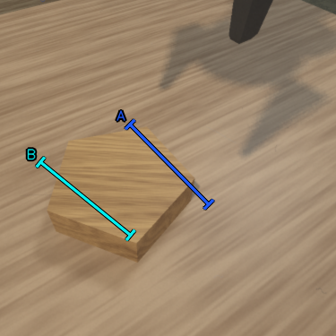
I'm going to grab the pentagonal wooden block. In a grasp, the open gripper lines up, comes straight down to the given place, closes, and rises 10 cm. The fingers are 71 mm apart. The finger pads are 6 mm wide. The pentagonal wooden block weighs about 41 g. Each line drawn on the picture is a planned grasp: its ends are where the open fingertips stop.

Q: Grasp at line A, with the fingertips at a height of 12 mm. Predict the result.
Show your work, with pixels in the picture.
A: Open fingertips: [130, 124] and [208, 204]
Way in: clear.
The fingers overlap it by 8 mm from their tips.
Width at the pads: 47 mm
Once gripped, the pads press on it about 20° from head-on.
Weight: about 41 g
Center of mass: [120, 186], 30 mm horizontally from the middle of where it's gripped
The pads can hold that.
Answer: It's held firmly, and lifts cleanly.
